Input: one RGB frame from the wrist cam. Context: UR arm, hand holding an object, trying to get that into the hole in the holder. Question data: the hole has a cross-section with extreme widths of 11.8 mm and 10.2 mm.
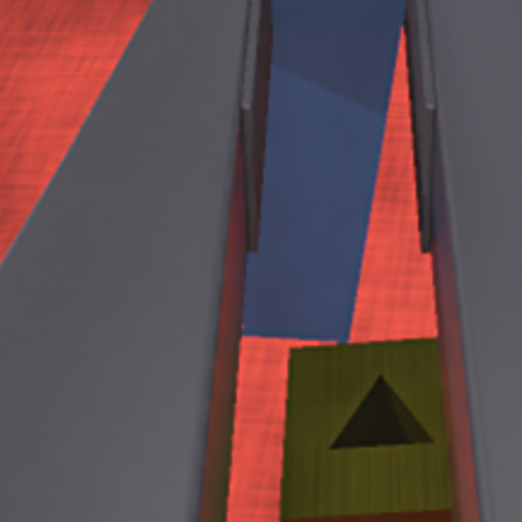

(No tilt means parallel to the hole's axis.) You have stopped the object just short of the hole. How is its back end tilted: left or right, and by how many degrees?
Right, 10°
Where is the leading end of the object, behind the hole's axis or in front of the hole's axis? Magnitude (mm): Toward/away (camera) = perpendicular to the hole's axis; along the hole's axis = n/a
Behind, 1.1 mm
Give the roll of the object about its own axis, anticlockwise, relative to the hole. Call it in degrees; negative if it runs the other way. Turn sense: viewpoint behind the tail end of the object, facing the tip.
0
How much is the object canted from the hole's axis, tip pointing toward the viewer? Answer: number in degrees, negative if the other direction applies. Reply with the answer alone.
-14
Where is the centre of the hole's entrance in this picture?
[381, 421]
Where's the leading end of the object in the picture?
[296, 312]
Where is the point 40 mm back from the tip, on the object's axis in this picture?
[325, 60]
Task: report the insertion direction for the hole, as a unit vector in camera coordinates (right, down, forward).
[0.14, 0.84, 0.53]
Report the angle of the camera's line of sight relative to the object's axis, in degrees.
32°
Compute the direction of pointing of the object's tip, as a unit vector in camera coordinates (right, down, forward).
[-0.06, 0.71, 0.70]
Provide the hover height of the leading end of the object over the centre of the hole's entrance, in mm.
17.7 mm
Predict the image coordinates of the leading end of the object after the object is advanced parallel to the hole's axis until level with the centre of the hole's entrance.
[319, 425]
